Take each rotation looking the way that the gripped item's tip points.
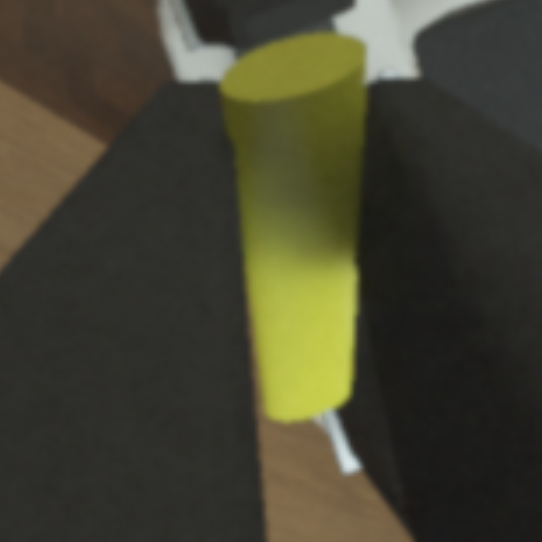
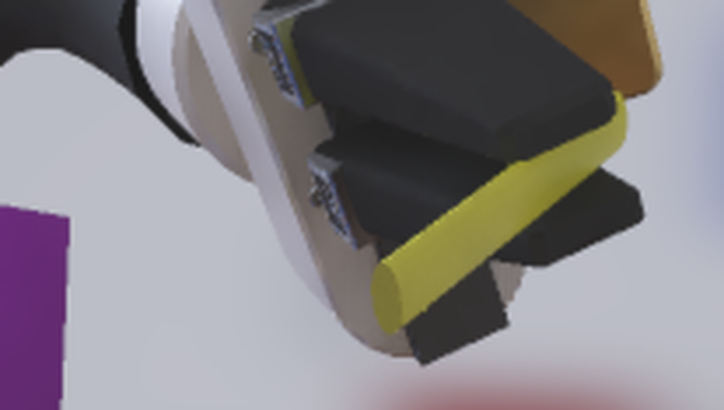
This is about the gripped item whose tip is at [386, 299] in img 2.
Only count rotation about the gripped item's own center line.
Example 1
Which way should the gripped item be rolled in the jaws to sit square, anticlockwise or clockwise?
Clockwise

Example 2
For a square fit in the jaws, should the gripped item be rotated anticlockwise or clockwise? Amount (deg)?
Clockwise, 15 degrees
